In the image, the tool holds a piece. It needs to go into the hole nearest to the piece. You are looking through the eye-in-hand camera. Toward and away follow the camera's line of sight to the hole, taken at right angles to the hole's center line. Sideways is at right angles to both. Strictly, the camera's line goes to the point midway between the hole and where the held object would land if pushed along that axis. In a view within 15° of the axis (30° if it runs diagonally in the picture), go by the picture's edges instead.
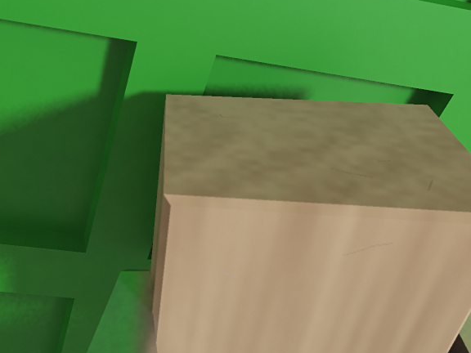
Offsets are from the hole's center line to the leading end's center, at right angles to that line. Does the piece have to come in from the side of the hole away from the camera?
No
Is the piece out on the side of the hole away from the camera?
No
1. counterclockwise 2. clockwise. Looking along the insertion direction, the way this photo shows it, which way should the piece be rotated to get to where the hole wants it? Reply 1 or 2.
2
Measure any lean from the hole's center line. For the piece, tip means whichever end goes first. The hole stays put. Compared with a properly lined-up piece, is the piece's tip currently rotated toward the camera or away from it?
The tip is rotated 8° away from the camera.
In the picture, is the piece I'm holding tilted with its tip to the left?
No
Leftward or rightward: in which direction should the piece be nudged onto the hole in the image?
Rightward
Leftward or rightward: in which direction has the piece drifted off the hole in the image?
Leftward
